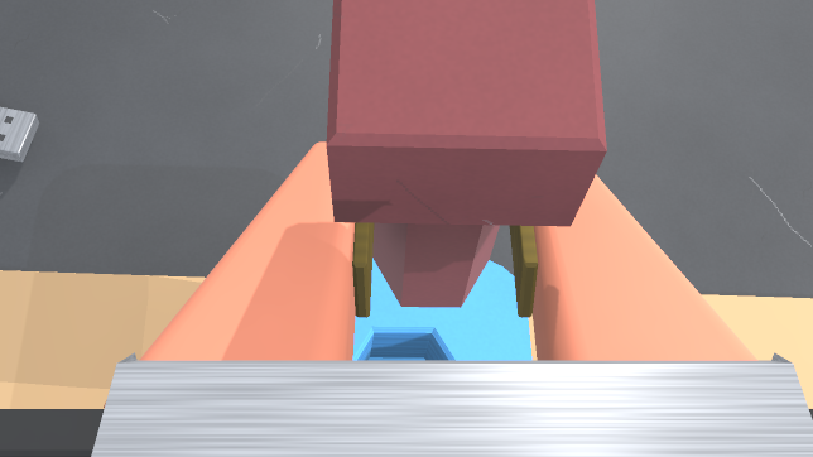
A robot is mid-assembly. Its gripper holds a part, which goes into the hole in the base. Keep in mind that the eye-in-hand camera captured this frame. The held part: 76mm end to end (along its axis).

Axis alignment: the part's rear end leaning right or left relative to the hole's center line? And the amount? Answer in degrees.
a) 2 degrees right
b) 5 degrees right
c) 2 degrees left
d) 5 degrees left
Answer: c
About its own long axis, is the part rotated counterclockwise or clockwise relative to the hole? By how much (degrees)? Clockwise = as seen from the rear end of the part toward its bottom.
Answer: Clockwise, 1 degree
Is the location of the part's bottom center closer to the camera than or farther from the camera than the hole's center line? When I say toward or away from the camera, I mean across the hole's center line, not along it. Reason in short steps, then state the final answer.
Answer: Bottom at (431, 258), hole at (404, 379)
Gap along the axis ≈ 35.9 mm
Pushed straight in, it lands at (412, 332)
Its miss has a component of 47.4 px farther from the camera
Scale that way ≈ 4.67 px/mm
Offset = 47.4 / 4.67 = 10.1 mm
Answer: Farther
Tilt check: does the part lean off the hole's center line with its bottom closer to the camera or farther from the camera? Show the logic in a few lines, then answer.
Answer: Bottom at (431, 258)
50 mm back along its center line: (449, 130)
If it were straight, that would be at (471, 97)
The difference has a component of 36.3 px closer to the camera
At about 6.23 px/mm, that's 36.3 / 6.23 = 5.8 mm
Its rear end leans asin(5.8 / 50) = 7° that way, so its bottom points farther from the camera
Answer: Farther
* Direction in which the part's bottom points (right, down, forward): [-0.04, 0.42, 0.91]
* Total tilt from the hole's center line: 7 degrees
